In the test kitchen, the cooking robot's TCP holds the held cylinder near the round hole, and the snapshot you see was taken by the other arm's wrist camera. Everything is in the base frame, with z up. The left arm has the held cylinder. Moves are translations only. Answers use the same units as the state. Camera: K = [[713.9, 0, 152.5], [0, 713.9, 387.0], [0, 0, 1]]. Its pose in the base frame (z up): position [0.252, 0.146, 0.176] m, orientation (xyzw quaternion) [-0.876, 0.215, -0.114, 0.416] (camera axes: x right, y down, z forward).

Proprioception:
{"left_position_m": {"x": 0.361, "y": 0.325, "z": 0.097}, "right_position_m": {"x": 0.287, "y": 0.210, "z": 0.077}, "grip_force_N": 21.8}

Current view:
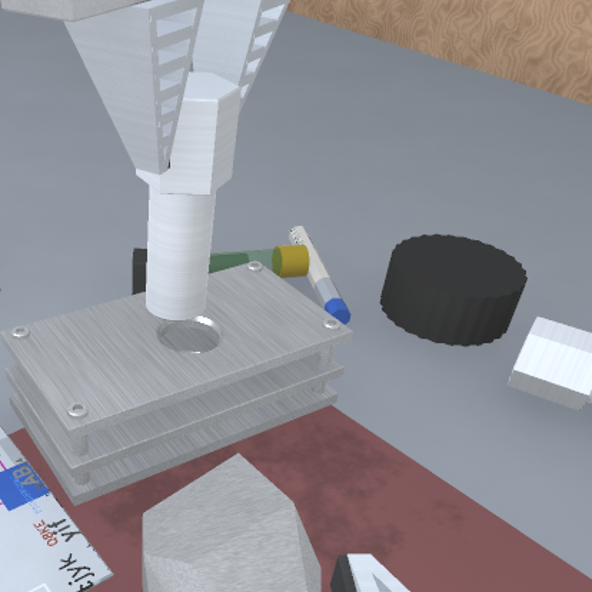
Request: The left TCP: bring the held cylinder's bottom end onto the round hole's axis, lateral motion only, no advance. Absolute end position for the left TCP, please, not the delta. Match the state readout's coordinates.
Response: {"x": 0.364, "y": 0.319, "z": 0.097}
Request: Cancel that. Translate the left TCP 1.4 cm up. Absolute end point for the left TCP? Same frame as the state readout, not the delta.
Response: {"x": 0.361, "y": 0.325, "z": 0.111}
